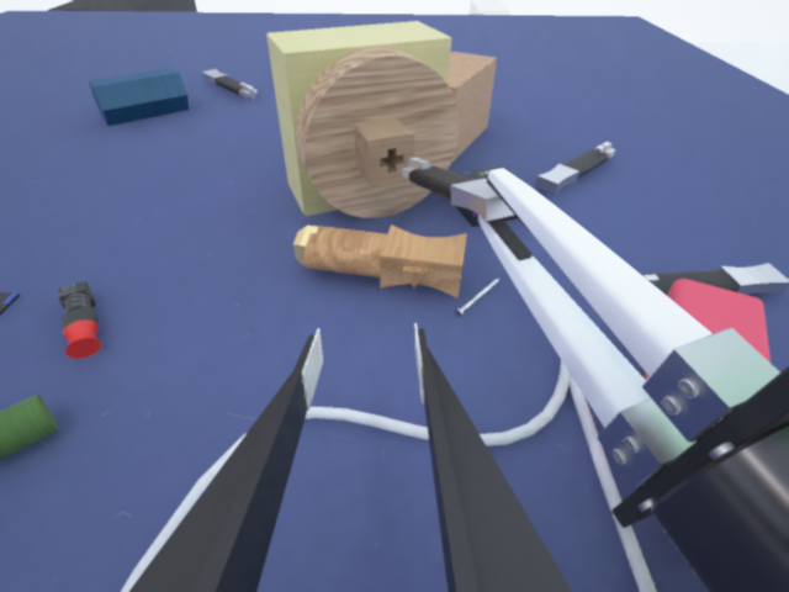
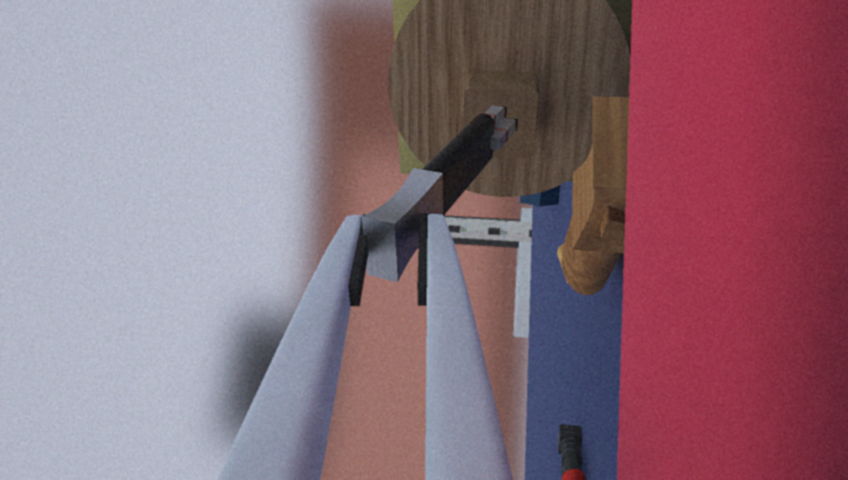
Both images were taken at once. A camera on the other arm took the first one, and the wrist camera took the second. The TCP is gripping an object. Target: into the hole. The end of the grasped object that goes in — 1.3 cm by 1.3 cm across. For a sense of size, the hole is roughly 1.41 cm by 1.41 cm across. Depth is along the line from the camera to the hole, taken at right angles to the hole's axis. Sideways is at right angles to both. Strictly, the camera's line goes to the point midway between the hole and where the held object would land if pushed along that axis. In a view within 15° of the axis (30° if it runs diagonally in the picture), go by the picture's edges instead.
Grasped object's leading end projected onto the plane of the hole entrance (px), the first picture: [401, 159]
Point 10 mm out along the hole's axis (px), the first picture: [398, 168]
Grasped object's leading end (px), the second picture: [499, 121]
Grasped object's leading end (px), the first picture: [411, 169]
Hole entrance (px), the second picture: [499, 124]
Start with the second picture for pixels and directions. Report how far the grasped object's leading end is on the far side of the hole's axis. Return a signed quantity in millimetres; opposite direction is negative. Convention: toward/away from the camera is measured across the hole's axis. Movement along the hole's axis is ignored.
-6.0
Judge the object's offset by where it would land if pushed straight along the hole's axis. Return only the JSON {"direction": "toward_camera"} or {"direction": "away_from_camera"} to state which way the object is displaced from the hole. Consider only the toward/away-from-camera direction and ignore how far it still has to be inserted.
{"direction": "toward_camera"}
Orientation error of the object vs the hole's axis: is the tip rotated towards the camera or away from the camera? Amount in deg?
Towards, 1 degree
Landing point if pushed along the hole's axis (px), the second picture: [500, 108]
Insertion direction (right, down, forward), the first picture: [-0.37, -0.60, 0.70]
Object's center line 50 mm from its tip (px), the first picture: [455, 186]
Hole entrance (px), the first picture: [391, 160]
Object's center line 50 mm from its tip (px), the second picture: [444, 180]
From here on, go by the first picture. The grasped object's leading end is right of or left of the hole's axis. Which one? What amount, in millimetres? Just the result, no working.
Right, 4.4 mm
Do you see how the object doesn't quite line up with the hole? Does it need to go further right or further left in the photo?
It needs to go further left.
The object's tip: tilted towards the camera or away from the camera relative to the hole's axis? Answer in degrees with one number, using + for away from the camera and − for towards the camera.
13
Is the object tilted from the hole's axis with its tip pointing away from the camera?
Yes
